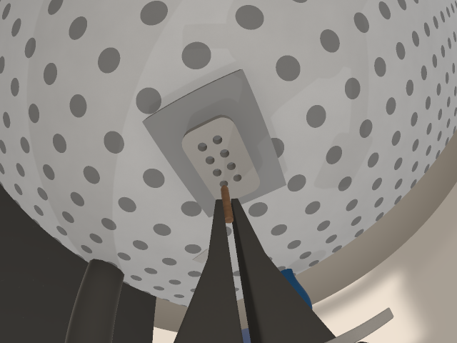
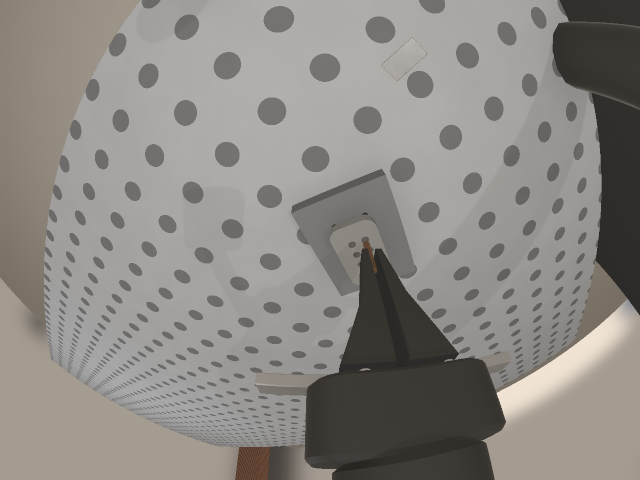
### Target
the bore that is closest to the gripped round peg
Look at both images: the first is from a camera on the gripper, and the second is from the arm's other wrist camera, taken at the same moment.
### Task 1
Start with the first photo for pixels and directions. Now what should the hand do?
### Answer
It's lined up and straight, so guide it straight in.
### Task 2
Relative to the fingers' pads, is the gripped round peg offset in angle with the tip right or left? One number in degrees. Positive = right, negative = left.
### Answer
0.2
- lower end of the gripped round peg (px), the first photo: (224, 186)
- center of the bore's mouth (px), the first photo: (223, 183)
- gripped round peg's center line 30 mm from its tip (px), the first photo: (228, 217)
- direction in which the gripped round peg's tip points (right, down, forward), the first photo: [-0.10, -0.51, 0.85]
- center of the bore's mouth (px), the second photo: (365, 239)
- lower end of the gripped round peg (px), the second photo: (365, 242)
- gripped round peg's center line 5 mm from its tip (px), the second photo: (366, 246)
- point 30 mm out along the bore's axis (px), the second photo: (371, 266)
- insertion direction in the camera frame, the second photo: [0.00, -0.57, 0.82]
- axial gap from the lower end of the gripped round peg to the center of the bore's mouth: 3.0 mm
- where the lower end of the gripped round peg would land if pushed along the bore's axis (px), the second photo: (365, 239)
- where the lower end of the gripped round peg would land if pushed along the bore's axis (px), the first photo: (223, 184)
